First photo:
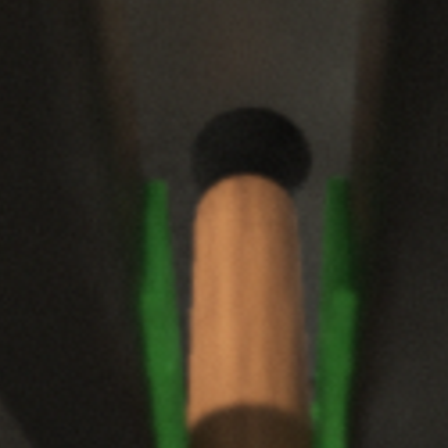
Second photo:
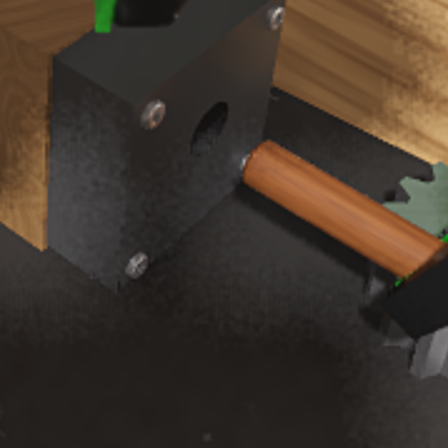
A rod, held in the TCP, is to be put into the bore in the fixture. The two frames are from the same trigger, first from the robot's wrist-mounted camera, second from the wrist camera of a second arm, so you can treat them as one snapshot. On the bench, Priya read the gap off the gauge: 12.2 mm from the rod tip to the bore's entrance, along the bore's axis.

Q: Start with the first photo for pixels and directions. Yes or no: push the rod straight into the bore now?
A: Yes. It's lined up and straight, so push it straight in.
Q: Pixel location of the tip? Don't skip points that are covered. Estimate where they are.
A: [246, 215]
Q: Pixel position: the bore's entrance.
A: [250, 161]
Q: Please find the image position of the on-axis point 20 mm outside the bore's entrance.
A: [252, 247]
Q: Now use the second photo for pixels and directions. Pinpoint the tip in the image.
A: [253, 159]
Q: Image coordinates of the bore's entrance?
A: [209, 129]
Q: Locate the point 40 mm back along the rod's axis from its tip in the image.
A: [421, 259]
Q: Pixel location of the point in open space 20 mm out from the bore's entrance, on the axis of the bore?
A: [286, 175]
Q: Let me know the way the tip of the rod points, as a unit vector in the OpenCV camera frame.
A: [-0.75, -0.43, 0.50]
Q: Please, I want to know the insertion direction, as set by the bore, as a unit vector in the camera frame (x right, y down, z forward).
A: [-0.75, -0.43, 0.50]
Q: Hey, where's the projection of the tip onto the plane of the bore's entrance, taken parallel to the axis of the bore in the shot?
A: [207, 132]
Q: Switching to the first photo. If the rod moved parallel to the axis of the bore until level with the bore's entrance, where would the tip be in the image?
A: [245, 165]
